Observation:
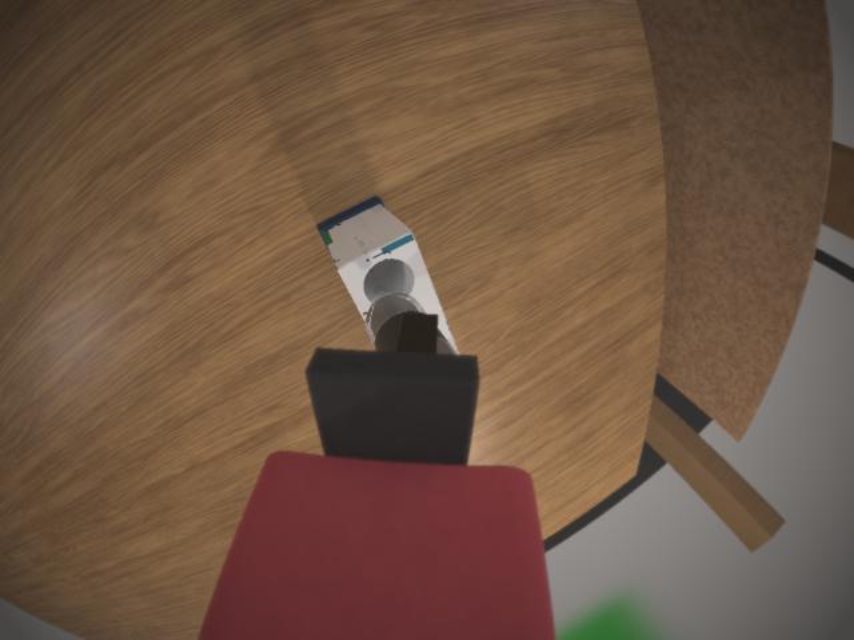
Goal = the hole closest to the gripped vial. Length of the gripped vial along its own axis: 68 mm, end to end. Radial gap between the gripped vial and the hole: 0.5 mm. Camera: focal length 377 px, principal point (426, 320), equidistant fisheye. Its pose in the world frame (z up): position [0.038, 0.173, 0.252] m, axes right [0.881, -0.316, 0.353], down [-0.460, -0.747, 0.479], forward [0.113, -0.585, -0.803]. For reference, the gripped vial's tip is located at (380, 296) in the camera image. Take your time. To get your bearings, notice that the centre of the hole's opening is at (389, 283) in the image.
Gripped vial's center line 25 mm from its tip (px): (398, 326)
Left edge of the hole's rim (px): (363, 288)
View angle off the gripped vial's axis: 30°
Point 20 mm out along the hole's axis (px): (403, 303)
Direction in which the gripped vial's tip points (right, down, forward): [-0.35, -0.48, 0.80]
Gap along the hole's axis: 8 mm
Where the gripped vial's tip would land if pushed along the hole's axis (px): (376, 289)
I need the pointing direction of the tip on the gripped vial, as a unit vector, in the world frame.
[0.00, 0.00, -1.00]
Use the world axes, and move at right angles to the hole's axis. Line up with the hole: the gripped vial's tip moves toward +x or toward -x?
+x
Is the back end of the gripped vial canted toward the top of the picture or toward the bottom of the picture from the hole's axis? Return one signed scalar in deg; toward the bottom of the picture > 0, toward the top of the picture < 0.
0
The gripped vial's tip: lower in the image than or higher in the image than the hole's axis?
Lower
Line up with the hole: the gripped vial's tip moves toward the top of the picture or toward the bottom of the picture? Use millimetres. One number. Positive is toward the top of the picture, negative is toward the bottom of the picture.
+2
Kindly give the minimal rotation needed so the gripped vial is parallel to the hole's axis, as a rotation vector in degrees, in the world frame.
[0, 0, 0]
